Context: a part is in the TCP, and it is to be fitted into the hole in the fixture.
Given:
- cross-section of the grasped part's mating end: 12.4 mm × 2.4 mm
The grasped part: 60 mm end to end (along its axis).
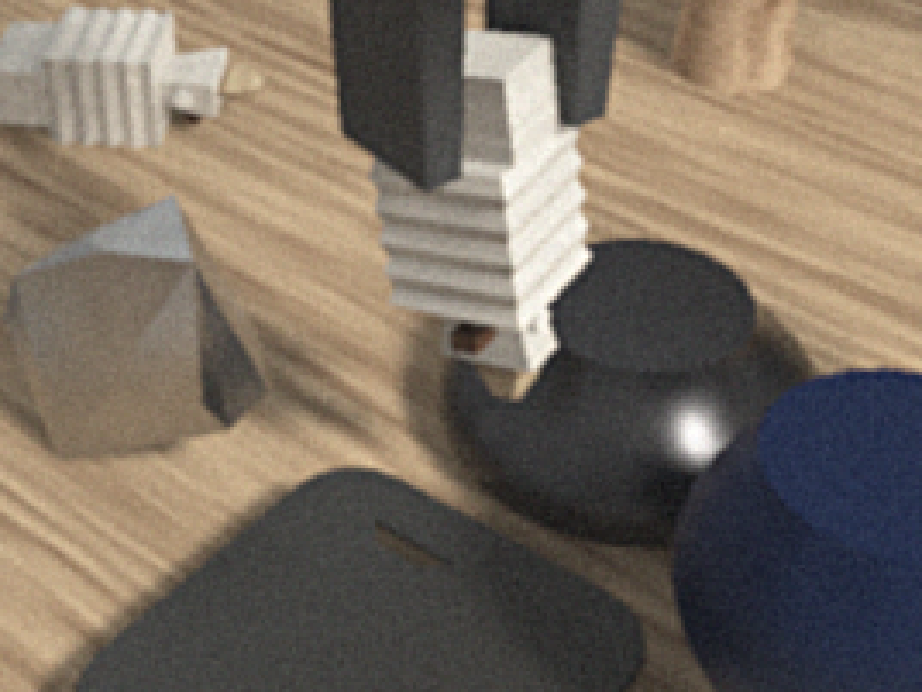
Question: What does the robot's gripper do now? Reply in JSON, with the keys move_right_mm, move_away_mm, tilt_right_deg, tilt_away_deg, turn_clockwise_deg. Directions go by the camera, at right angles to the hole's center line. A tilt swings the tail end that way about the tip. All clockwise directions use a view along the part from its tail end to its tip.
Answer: {"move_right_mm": -14.3, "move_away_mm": -19.9, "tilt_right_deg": 10, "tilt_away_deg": -6, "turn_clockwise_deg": 6}
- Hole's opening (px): (405, 545)
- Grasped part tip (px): (504, 395)
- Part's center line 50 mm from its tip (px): (468, 115)
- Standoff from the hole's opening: 15.9 mm
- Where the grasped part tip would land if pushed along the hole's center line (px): (498, 467)
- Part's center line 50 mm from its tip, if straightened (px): (526, 130)
